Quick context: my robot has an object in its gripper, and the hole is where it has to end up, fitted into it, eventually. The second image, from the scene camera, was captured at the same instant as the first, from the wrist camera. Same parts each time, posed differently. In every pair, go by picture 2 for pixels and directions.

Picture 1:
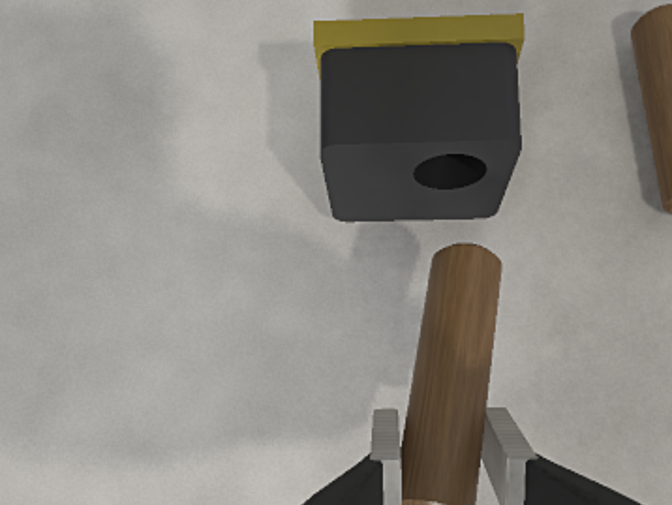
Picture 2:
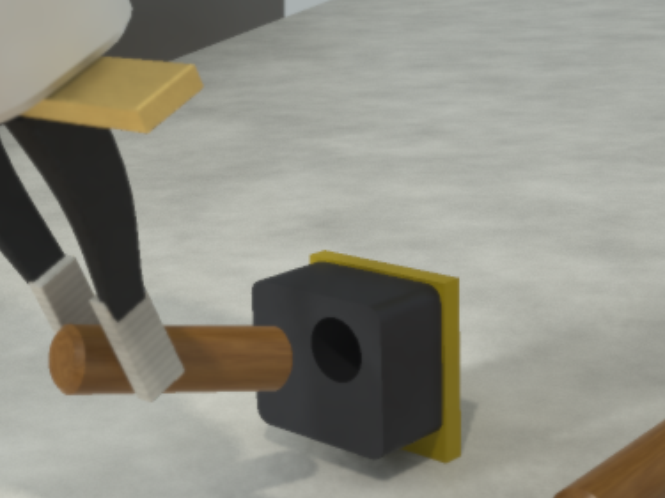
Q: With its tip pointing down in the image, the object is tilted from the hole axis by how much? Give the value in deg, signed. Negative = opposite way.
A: 16.2
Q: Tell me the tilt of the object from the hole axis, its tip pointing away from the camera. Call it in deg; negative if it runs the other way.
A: -3.3
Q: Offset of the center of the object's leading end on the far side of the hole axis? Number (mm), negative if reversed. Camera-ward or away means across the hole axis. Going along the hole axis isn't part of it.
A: -5.3
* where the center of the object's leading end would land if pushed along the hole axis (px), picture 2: [343, 333]

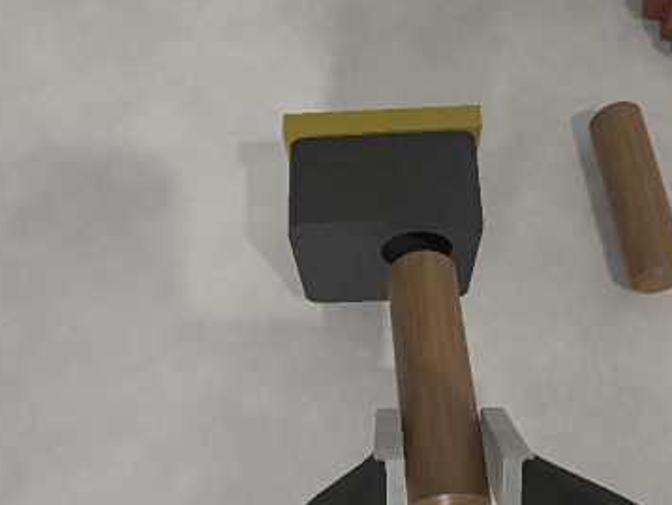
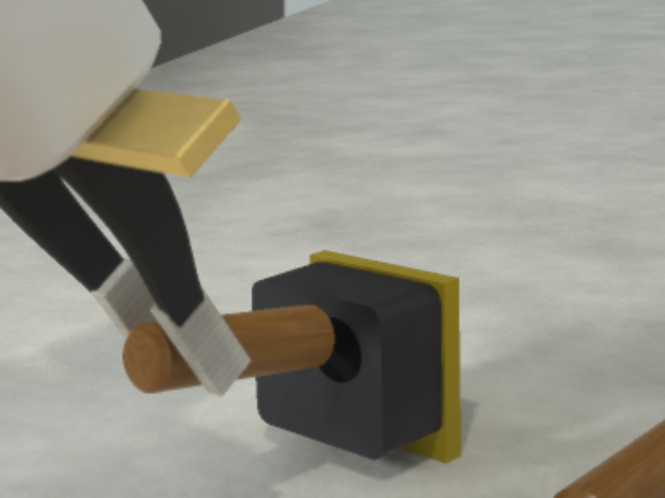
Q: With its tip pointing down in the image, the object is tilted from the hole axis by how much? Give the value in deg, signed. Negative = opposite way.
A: 8.1
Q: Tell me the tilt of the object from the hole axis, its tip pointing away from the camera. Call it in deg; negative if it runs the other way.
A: 6.7
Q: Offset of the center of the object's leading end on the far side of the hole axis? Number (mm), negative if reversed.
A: -3.4
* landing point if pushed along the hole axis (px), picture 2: [335, 327]
